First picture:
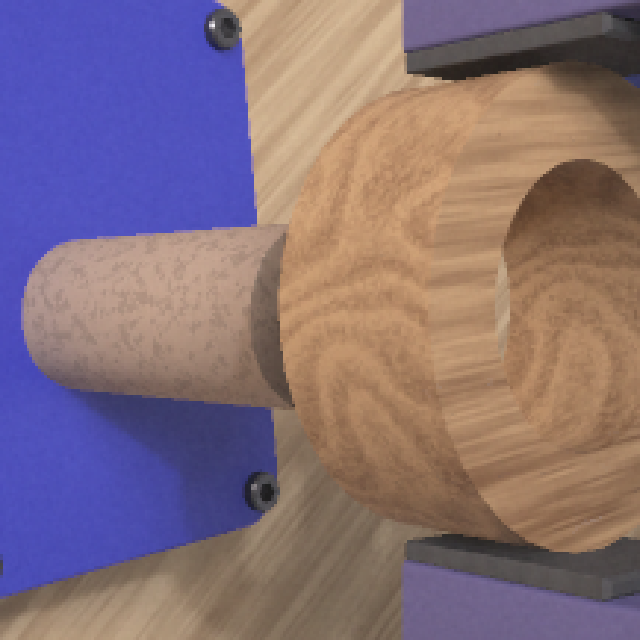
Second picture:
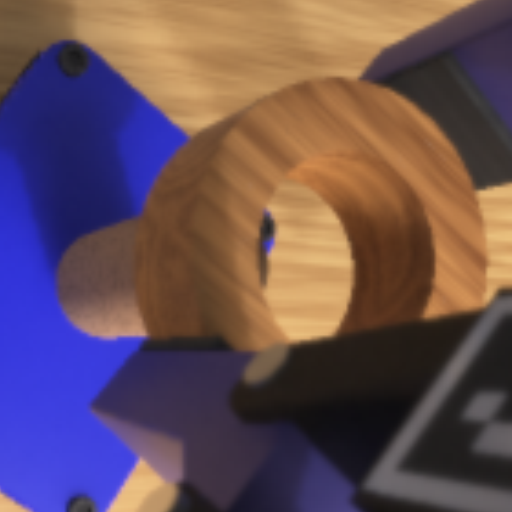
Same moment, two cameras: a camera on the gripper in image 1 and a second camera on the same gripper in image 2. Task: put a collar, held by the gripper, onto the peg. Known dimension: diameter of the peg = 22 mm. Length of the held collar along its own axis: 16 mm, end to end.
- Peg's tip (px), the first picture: (317, 316)
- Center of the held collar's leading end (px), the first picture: (430, 306)
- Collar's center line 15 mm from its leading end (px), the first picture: (575, 306)
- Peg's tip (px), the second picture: (209, 263)
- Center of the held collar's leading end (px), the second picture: (275, 270)
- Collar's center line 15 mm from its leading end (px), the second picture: (344, 259)
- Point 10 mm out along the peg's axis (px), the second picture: (243, 257)
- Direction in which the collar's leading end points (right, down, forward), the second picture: [-0.35, -0.01, 0.94]
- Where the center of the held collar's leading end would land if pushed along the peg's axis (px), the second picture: (215, 280)
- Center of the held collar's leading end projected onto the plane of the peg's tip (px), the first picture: (302, 306)
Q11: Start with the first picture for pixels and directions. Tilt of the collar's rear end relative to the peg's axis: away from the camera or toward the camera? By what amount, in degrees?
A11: 0°
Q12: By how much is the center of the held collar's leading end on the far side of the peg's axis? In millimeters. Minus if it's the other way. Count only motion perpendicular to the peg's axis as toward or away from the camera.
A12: -3
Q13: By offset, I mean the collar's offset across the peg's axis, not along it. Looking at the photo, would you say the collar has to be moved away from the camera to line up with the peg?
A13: Yes
